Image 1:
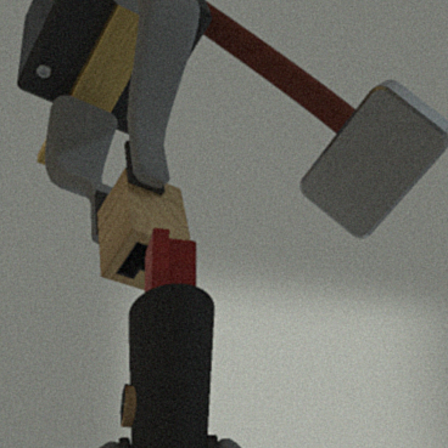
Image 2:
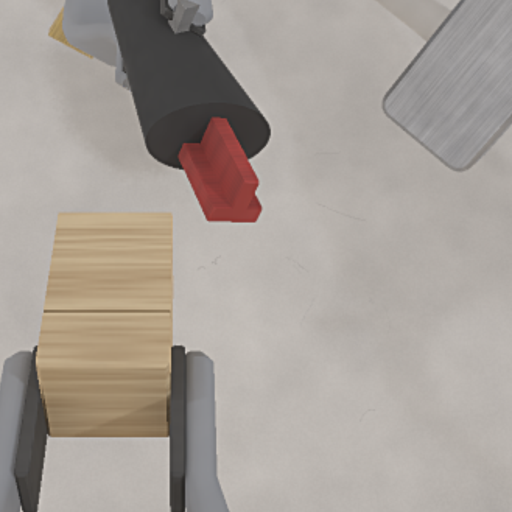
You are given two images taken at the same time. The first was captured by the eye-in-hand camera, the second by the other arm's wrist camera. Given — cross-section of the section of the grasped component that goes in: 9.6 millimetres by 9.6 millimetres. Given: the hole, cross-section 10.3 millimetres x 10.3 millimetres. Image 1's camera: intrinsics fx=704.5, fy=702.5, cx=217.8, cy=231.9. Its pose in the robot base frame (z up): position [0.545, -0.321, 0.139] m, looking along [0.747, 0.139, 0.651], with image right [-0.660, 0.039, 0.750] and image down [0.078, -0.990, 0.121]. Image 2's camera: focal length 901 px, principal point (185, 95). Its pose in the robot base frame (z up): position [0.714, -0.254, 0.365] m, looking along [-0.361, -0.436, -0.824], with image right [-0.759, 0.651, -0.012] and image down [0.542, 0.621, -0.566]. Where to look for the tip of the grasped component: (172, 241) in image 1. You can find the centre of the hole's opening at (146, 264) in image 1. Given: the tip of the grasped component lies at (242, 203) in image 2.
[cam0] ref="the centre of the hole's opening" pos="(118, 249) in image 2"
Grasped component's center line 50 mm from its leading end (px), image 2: (158, 35)
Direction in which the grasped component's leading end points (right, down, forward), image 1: [-0.02, -0.83, 0.55]
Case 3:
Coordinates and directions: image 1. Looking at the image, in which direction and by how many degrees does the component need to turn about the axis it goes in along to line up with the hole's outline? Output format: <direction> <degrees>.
clockwise 20
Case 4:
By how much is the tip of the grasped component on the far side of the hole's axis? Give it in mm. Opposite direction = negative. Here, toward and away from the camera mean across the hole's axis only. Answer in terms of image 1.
-19.8
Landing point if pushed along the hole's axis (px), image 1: (164, 196)
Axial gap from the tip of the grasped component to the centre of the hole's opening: 15.8 mm
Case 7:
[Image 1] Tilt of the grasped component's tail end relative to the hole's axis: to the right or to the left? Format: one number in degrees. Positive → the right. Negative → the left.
-8
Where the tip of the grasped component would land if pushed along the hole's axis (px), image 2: (247, 275)
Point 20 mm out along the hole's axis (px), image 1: (154, 324)
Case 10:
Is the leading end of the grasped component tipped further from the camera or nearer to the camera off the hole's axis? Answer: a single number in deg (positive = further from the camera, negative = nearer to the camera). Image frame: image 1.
-16
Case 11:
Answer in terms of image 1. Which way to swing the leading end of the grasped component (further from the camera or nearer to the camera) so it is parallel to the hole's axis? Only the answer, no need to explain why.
Further
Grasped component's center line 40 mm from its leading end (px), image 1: (169, 430)
